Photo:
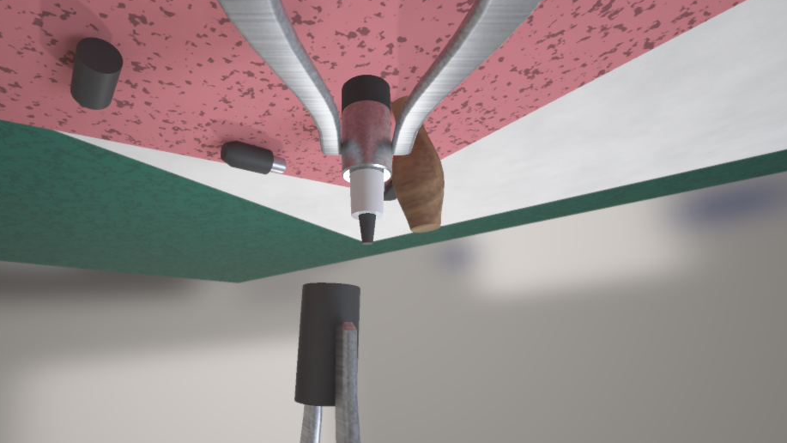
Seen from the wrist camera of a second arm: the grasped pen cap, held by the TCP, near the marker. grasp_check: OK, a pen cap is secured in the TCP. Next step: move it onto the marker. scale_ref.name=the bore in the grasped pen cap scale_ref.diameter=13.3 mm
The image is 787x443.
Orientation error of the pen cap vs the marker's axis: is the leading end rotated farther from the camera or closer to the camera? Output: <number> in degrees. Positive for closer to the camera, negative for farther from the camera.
0.3

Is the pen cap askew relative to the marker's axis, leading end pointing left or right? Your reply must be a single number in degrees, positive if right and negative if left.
2.3

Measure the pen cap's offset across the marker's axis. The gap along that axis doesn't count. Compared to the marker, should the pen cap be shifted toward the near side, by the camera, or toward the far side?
Toward the far side, 9.9 mm.

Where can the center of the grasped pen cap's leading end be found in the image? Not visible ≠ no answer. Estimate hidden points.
[331, 286]

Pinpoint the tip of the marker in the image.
[367, 243]

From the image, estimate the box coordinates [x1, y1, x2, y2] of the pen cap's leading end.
[302, 282, 360, 289]

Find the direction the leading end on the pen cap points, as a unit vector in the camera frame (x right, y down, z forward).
[0.04, -0.97, 0.25]

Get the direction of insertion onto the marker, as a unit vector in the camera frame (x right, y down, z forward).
[0.00, -0.97, 0.26]

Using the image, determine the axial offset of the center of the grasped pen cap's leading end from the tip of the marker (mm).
15.5 mm

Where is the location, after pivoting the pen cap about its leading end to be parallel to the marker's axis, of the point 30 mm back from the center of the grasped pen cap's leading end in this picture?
[330, 394]

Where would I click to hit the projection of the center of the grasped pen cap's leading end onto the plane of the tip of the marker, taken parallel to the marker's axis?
[332, 236]
